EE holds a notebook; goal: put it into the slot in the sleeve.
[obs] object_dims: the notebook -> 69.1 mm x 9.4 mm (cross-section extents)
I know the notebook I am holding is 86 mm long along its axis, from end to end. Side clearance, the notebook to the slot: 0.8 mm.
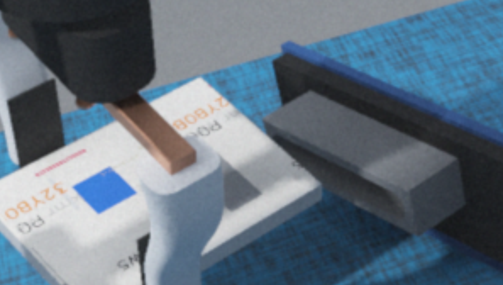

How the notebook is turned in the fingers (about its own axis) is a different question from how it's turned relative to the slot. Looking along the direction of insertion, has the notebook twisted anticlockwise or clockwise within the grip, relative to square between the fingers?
anticlockwise

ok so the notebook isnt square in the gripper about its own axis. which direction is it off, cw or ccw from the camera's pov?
ccw

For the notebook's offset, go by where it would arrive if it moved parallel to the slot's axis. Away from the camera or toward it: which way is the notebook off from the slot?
away

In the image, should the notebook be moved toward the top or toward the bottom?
Bottom

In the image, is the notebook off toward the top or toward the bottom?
Top

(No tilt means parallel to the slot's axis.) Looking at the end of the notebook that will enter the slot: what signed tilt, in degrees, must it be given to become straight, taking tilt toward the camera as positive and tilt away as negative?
-2°

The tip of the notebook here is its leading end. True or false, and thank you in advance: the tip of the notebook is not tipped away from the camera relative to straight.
True

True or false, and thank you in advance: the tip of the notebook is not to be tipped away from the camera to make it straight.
False

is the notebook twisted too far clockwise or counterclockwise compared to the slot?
clockwise

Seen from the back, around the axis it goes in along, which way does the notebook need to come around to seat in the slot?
Counterclockwise
